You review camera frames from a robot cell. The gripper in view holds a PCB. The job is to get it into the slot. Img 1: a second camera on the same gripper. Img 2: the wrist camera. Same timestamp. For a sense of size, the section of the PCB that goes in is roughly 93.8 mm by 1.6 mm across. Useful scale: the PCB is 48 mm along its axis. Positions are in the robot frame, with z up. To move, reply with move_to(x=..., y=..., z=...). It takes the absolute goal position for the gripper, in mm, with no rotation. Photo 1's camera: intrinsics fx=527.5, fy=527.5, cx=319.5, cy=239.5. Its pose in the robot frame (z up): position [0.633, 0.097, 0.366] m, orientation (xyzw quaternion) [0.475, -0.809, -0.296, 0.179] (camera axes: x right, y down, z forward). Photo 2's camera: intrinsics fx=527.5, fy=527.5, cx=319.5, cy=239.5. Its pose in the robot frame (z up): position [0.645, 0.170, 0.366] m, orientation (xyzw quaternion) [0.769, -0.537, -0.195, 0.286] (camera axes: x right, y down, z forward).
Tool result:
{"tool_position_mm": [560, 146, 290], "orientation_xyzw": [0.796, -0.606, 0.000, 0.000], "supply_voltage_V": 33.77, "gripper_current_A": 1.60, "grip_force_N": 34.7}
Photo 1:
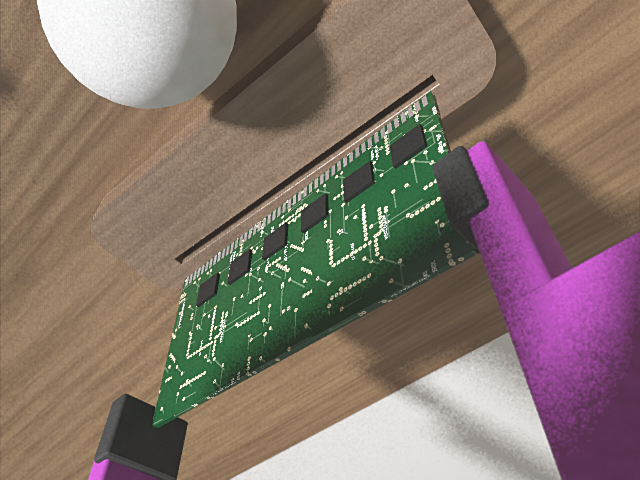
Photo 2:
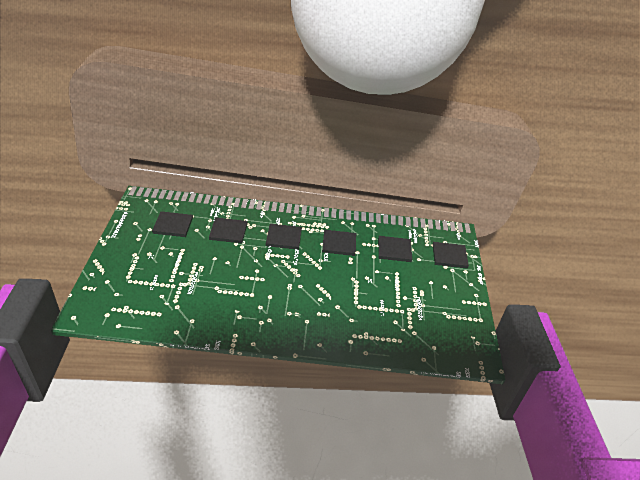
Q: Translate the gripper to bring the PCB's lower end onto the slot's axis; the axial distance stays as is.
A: move_to(x=560, y=146, z=290)

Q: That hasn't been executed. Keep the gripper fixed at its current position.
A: move_to(x=560, y=146, z=290)

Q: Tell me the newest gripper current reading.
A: 1.60 A
